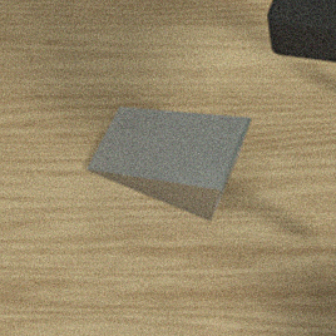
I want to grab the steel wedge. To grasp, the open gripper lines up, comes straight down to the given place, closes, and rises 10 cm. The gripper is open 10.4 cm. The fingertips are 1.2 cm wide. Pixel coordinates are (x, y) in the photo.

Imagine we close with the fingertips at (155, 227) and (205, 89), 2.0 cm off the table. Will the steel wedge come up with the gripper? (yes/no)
yes
